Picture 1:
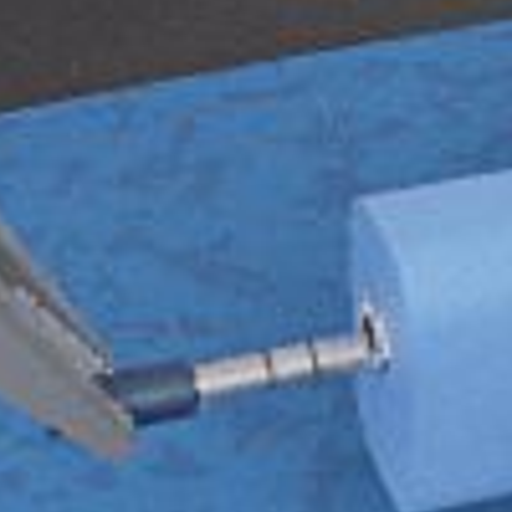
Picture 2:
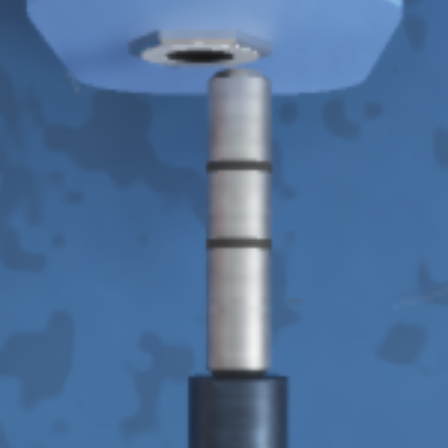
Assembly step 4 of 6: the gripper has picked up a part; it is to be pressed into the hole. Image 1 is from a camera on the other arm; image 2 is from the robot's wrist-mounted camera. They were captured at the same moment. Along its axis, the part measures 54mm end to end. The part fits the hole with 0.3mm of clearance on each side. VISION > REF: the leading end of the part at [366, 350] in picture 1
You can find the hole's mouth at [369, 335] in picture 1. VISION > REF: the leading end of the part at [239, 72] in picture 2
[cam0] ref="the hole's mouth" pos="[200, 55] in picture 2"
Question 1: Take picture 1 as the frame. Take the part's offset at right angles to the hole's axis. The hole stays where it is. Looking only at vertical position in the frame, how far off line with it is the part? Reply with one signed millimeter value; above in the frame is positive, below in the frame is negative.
-2.4 mm
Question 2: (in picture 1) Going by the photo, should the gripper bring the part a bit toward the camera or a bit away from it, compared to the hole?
A bit away from the camera, 3.1 mm.
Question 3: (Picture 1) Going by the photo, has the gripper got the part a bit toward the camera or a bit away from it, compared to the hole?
A bit toward the camera, 3.1 mm.
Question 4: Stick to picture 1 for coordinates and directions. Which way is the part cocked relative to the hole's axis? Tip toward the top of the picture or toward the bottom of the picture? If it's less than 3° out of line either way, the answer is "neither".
neither
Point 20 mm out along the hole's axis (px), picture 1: [253, 358]
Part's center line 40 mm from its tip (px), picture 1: [129, 399]
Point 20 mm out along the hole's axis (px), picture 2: [199, 257]
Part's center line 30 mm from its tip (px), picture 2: [238, 377]
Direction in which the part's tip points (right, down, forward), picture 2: [0.00, -1.00, 0.04]
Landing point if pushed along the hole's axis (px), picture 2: [239, 55]
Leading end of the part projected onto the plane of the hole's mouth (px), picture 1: [376, 348]
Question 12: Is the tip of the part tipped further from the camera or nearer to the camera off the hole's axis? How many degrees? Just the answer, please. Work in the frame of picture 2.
0°
